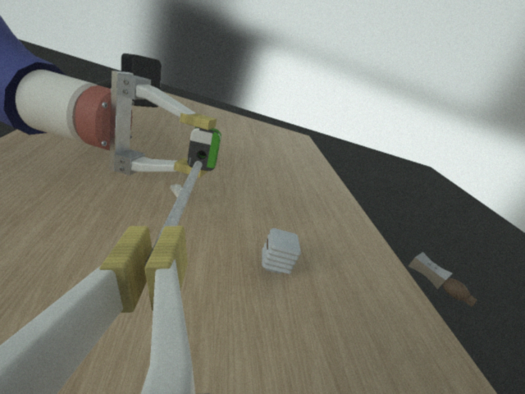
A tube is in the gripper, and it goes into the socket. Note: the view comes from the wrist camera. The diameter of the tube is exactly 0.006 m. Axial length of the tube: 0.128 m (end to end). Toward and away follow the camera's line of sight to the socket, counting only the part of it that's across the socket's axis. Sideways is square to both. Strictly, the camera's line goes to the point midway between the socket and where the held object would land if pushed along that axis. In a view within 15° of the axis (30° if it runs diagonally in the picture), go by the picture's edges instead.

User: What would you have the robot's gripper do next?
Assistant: It's lined up and straight, so push it straight in.
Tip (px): (198, 164)
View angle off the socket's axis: 17.7°
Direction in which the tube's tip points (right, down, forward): [-0.07, -0.42, 0.91]
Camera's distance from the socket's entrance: 25.8 cm
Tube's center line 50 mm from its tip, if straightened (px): (187, 188)
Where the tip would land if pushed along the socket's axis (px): (202, 155)
